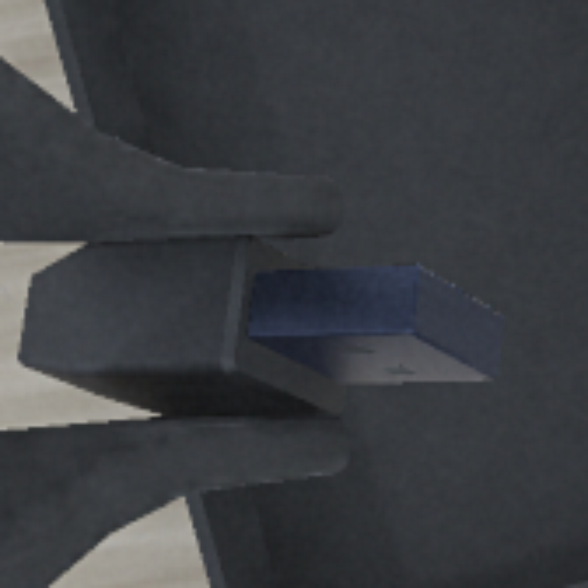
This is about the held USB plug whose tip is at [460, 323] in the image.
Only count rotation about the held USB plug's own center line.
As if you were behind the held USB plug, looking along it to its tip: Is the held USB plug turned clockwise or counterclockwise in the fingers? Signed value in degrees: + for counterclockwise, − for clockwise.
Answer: 16

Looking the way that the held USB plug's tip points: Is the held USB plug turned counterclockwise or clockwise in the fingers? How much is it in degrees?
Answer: counterclockwise, 16°

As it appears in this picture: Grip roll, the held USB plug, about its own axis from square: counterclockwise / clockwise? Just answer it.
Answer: clockwise

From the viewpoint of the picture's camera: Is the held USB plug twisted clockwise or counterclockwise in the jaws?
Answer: clockwise
